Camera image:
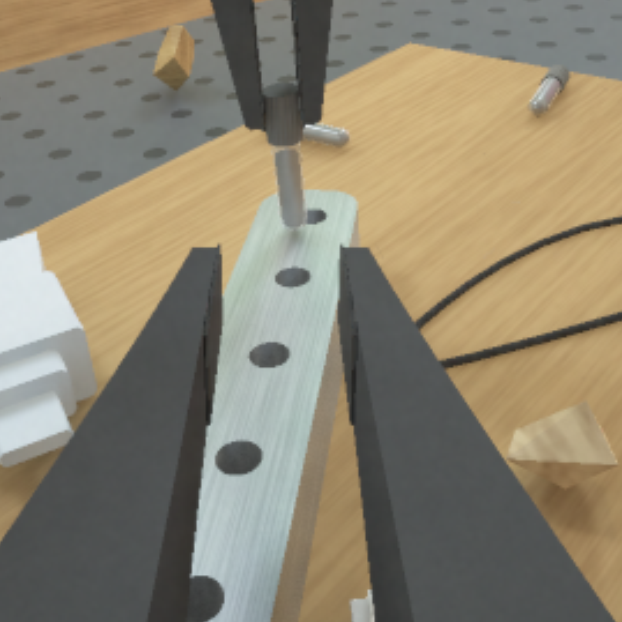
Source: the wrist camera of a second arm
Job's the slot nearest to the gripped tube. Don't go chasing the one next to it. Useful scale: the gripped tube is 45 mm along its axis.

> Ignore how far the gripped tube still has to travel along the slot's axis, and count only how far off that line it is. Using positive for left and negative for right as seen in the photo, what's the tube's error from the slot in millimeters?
+5.3 mm
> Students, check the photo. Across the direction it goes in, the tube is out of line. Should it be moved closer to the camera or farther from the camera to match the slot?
Farther
